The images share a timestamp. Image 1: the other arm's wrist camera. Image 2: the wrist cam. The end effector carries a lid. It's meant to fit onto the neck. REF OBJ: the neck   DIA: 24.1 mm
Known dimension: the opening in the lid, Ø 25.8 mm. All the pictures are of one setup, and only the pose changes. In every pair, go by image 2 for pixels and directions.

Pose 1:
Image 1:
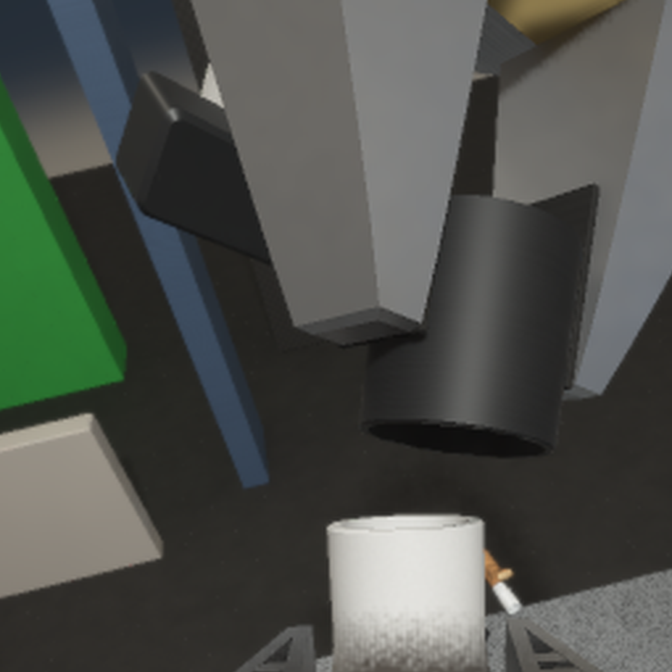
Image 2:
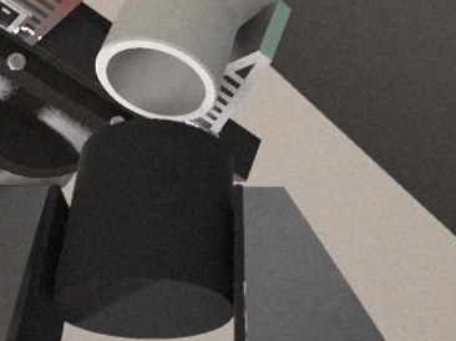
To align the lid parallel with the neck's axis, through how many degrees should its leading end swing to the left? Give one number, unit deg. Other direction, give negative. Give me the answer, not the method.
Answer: -11

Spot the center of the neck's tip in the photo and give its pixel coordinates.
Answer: (155, 84)

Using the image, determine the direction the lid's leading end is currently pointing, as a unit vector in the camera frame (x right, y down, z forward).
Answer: [0.00, -0.77, 0.64]

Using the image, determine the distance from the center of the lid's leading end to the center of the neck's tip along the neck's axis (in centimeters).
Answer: 1.17 cm

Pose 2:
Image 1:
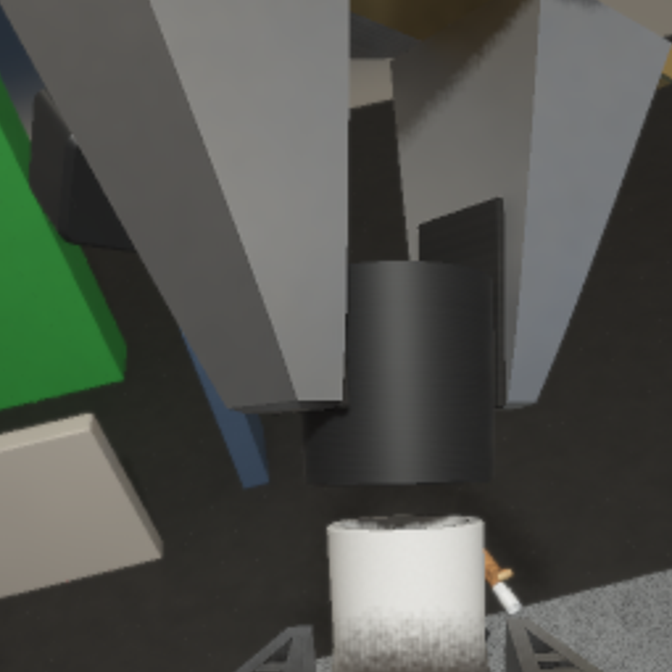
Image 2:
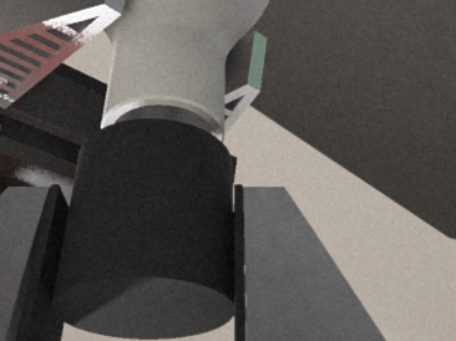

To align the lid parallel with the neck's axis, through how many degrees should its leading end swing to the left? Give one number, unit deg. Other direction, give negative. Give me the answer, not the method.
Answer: -1

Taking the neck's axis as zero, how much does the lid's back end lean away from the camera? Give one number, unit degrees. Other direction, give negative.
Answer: 0

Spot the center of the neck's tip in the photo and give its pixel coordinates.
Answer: (163, 135)

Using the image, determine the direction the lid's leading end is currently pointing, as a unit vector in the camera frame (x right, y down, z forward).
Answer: [-0.02, -0.77, 0.64]

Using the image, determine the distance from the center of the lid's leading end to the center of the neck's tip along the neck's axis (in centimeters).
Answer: 0.61 cm

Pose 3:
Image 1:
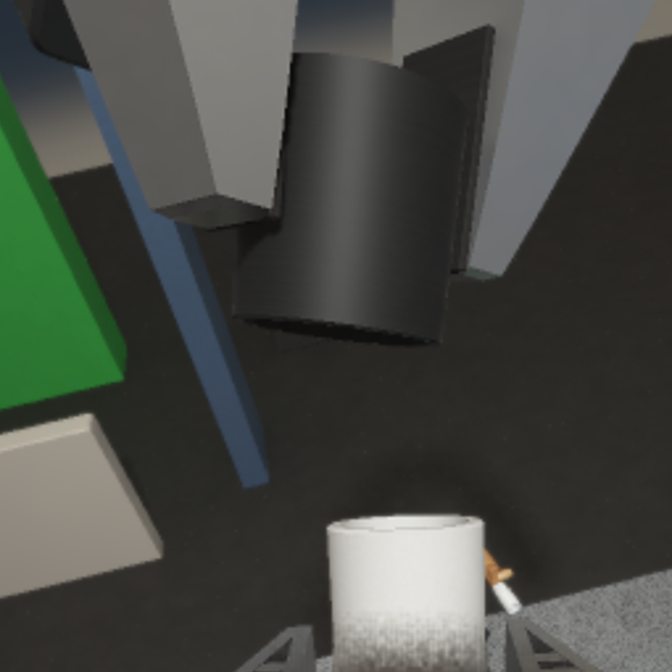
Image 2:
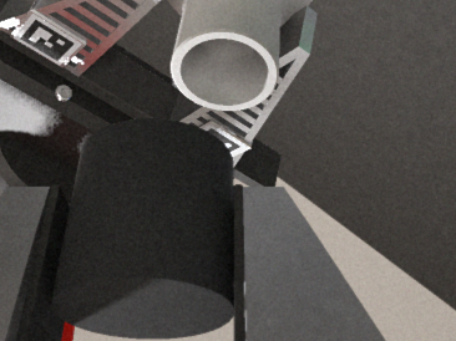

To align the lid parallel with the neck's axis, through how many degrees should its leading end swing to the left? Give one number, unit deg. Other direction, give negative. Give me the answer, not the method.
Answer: -6

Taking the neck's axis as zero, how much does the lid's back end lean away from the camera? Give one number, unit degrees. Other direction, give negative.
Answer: 7

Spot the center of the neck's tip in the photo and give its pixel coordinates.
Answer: (224, 73)

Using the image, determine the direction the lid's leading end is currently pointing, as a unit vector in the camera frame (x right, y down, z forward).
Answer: [0.00, -0.77, 0.64]

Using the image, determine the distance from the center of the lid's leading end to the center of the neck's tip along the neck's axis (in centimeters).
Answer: 2.66 cm

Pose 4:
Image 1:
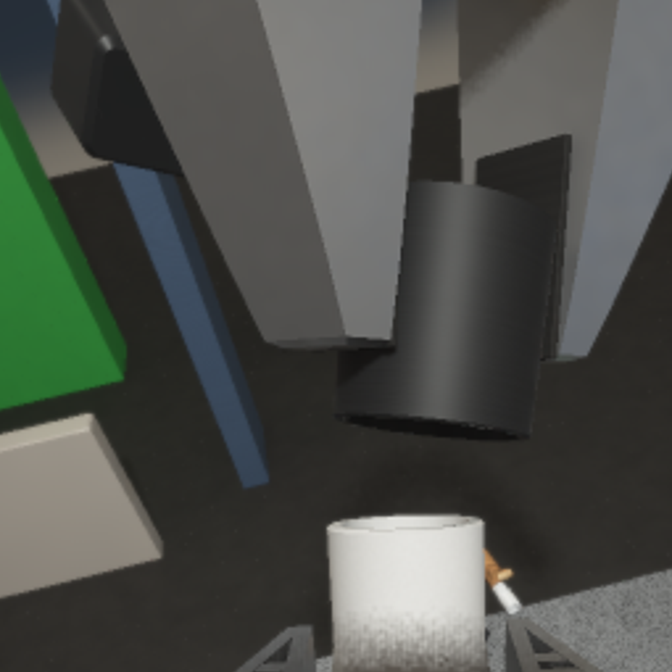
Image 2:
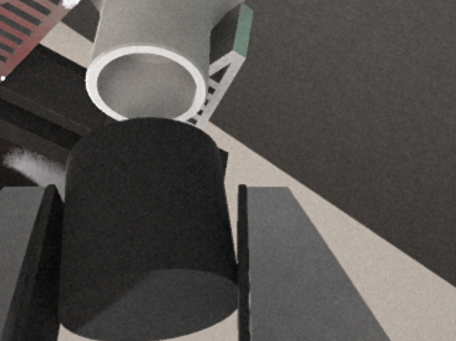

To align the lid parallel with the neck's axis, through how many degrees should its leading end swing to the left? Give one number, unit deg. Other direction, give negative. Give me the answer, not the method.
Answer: -8

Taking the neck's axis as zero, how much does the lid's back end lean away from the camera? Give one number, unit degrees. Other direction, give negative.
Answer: 1

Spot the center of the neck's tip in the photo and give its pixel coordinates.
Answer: (147, 89)

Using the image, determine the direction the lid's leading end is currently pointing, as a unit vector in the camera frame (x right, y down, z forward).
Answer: [-0.14, -0.74, 0.66]

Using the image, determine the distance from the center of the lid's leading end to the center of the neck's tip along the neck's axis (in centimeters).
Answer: 1.35 cm

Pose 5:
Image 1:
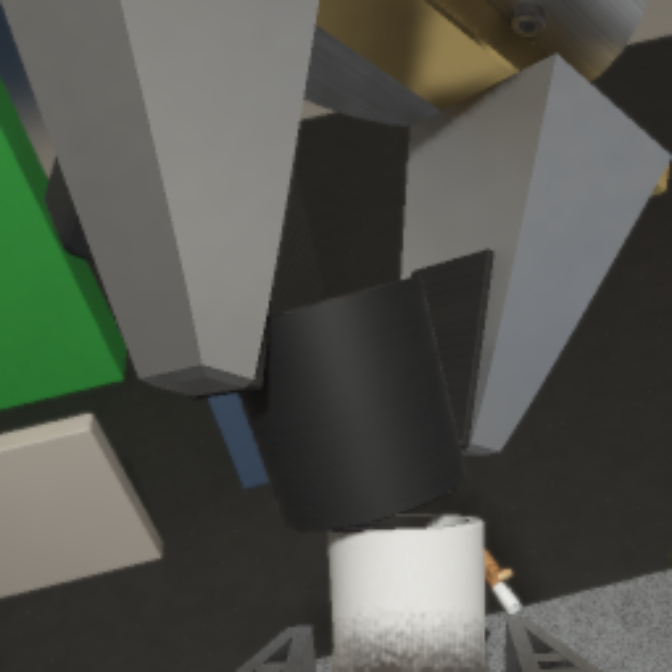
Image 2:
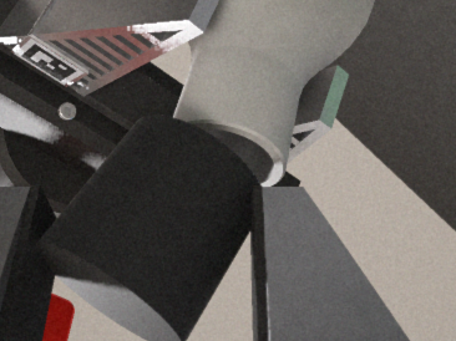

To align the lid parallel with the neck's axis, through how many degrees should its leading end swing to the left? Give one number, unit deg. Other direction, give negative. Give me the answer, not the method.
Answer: 17

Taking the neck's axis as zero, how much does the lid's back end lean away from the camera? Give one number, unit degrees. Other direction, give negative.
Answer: 3

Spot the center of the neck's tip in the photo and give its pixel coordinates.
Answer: (223, 159)

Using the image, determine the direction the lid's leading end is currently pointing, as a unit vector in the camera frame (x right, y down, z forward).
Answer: [0.49, -0.68, 0.55]

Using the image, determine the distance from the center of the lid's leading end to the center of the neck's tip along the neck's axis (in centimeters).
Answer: 0.42 cm
